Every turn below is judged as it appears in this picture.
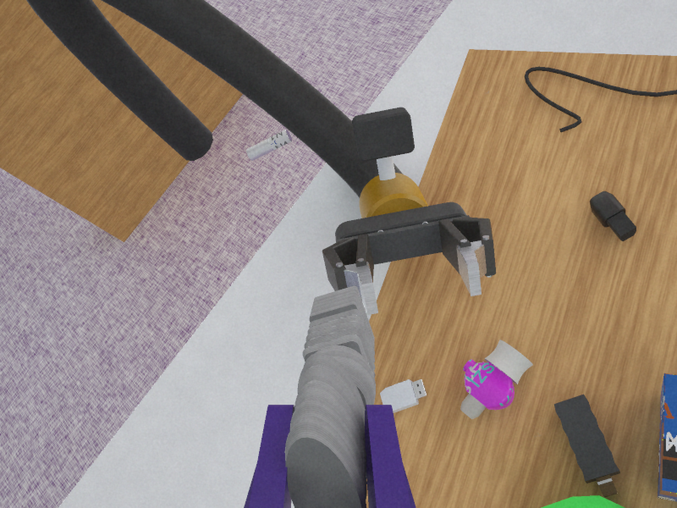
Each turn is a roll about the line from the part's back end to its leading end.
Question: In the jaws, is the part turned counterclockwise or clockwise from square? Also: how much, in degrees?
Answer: counterclockwise, 18 deg
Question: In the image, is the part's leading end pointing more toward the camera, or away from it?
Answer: away
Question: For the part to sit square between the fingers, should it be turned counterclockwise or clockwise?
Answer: clockwise
